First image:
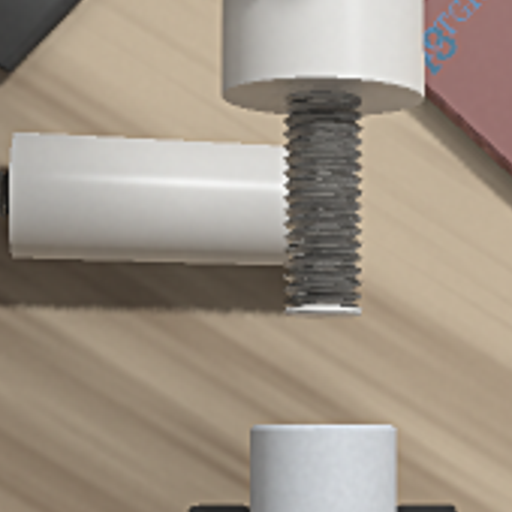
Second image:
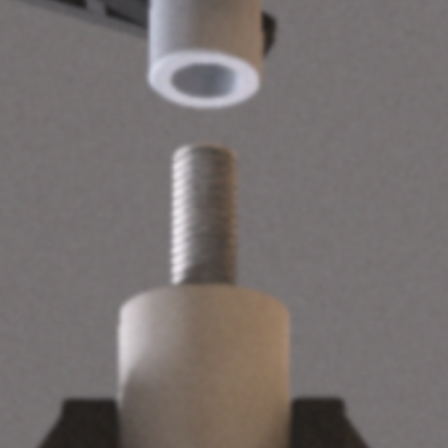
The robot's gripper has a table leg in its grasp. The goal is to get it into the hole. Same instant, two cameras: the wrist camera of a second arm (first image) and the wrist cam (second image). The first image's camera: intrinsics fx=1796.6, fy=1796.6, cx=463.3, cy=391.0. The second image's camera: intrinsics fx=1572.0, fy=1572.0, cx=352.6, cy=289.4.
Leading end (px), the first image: (323, 315)
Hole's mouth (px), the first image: (323, 425)
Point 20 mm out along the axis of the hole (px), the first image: (323, 223)
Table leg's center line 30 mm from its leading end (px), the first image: (323, 14)
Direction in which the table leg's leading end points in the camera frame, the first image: [0.00, 1.00, -0.03]
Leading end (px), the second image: (205, 156)
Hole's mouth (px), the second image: (205, 81)
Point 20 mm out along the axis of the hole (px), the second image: (205, 222)
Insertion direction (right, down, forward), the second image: [-0.03, -0.92, 0.38]
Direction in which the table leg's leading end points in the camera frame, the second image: [-0.03, -0.92, 0.38]
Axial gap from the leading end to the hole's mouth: 11 mm
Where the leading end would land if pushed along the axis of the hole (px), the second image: (205, 81)
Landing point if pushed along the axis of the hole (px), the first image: (323, 425)
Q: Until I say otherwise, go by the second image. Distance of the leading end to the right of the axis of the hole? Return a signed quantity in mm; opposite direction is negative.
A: 0
